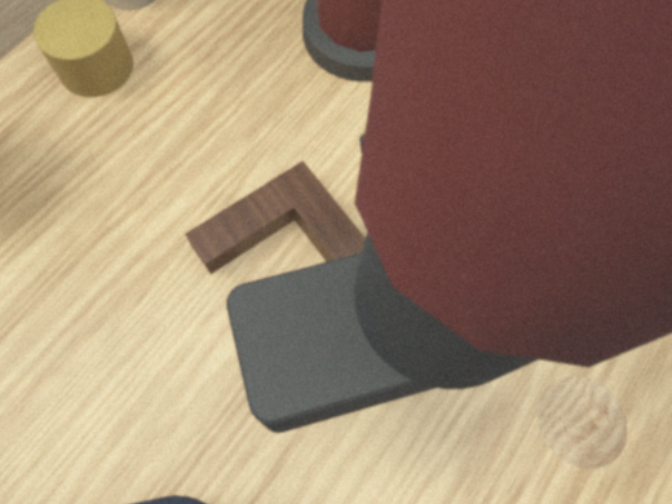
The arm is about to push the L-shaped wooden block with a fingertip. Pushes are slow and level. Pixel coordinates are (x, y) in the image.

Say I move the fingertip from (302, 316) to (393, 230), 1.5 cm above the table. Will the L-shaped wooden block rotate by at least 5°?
Yes.
